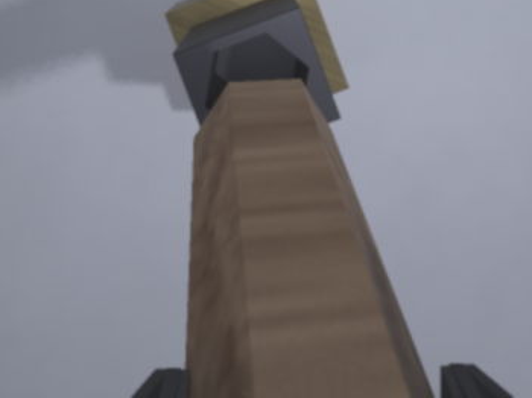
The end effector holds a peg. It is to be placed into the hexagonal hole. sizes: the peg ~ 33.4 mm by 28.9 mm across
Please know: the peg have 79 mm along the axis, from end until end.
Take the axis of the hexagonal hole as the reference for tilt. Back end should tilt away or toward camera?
toward
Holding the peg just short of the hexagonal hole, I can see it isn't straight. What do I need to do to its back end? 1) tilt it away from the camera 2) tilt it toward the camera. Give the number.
2
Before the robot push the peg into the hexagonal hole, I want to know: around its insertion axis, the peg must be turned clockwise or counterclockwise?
Counterclockwise
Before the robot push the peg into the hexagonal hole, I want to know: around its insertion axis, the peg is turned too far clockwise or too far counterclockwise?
Too far clockwise
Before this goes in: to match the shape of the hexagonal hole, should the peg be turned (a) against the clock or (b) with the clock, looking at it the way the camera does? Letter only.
a
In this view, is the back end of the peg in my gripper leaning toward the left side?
No
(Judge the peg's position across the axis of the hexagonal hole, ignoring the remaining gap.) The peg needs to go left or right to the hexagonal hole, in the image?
Left
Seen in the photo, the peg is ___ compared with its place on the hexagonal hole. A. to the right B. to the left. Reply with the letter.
A
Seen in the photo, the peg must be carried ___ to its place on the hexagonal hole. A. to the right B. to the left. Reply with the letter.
B
